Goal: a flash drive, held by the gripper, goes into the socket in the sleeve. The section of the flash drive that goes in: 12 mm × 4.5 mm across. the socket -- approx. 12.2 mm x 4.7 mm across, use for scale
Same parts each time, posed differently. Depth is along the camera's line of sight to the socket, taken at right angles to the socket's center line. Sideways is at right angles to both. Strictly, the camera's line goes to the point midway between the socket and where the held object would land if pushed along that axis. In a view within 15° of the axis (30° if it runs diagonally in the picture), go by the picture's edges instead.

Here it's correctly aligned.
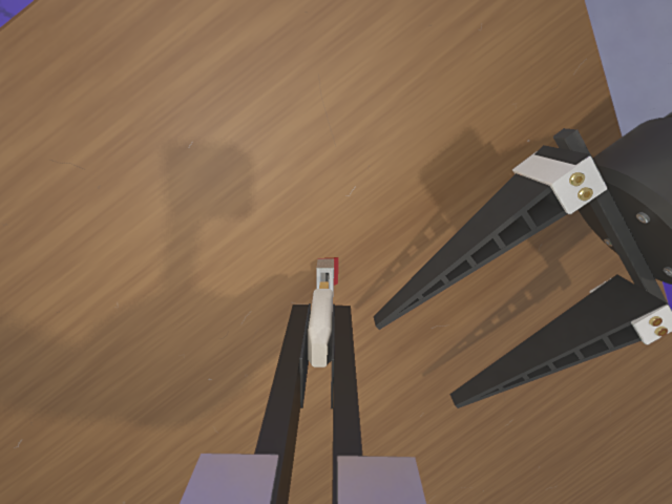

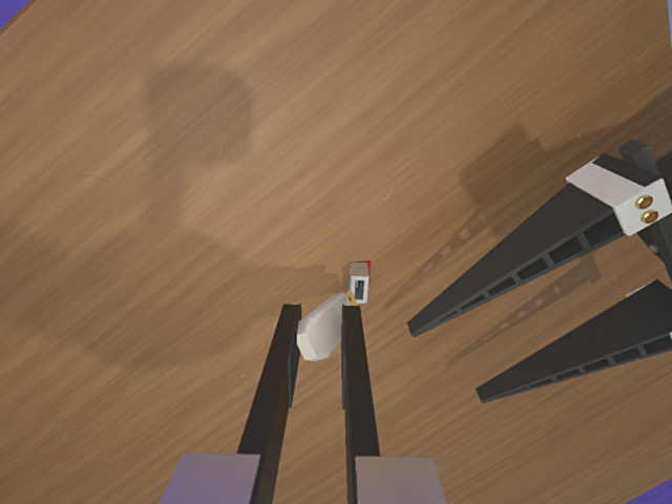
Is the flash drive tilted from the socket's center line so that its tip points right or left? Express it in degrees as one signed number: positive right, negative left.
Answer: +20.3
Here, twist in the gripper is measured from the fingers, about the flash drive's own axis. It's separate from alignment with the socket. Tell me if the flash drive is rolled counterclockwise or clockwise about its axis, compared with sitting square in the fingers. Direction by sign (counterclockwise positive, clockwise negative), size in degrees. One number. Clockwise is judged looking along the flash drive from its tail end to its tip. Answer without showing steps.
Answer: +27.9
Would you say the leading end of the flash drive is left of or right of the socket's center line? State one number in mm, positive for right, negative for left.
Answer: -4
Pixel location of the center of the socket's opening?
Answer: (359, 290)

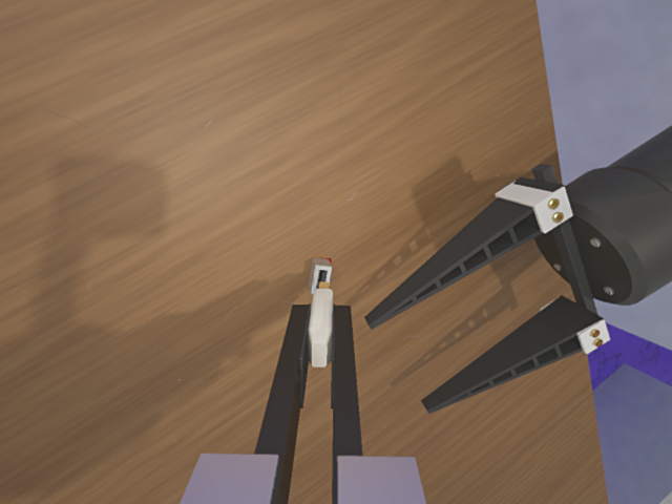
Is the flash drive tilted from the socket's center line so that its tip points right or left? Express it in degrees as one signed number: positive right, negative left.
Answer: +10.8
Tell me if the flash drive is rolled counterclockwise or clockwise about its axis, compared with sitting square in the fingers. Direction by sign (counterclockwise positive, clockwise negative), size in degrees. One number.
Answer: 0.0
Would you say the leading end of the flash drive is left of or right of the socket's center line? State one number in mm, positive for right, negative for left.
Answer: -1
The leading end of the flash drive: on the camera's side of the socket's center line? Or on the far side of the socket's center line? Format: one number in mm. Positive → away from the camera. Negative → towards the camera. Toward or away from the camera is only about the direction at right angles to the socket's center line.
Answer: +1
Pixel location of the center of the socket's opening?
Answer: (321, 280)

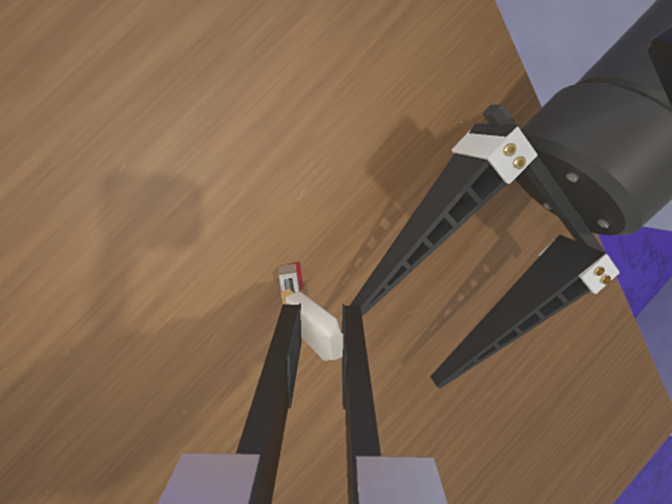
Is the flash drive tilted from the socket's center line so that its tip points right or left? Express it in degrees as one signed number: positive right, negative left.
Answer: -20.5
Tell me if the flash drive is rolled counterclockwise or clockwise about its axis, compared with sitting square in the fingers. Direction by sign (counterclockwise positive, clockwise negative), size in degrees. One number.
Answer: +9.5
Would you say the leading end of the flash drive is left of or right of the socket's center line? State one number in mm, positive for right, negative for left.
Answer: -2
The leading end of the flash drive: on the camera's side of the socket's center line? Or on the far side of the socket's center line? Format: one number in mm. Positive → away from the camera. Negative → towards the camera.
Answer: +1
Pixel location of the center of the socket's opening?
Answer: (289, 289)

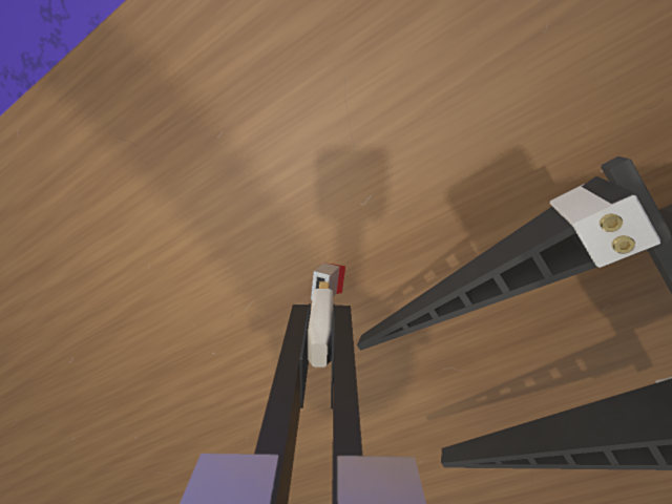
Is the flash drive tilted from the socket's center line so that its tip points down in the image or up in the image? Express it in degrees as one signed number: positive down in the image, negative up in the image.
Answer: -16.5
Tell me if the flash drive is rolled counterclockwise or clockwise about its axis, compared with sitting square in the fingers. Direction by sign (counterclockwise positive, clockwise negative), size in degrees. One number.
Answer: 0.0
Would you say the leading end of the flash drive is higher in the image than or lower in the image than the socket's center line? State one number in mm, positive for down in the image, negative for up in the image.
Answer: +3
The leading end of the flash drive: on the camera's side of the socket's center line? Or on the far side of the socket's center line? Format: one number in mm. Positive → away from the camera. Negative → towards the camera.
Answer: -3
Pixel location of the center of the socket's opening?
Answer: (319, 288)
